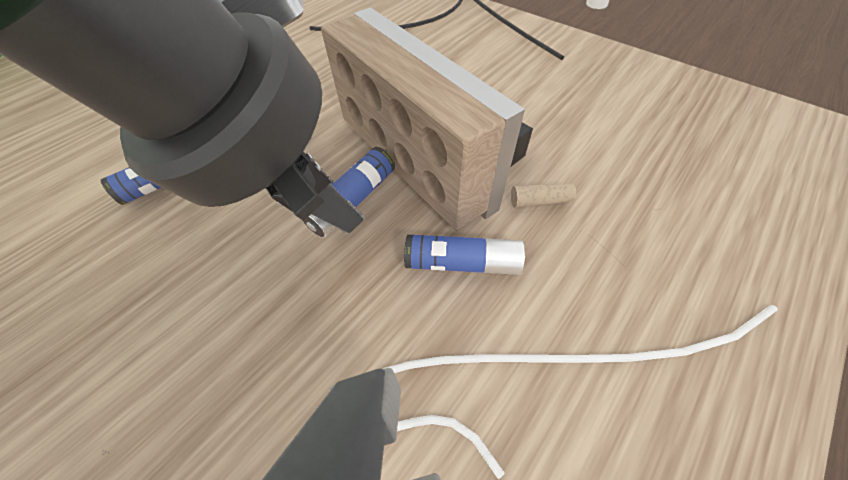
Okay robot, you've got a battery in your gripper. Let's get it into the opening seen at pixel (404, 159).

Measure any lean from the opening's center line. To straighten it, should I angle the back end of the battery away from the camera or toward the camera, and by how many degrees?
Away from the camera, 13 degrees
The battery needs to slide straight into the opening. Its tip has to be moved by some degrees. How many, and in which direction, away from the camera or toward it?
13 degrees, toward the camera.
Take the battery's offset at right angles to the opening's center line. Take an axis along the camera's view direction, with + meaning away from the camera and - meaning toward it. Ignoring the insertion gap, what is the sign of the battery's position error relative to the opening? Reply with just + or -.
+
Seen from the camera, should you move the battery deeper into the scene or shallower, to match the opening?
Shallower
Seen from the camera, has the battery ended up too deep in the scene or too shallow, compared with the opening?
Too deep
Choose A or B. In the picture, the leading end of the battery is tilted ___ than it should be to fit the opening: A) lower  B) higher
B
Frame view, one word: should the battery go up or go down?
down
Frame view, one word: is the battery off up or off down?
up
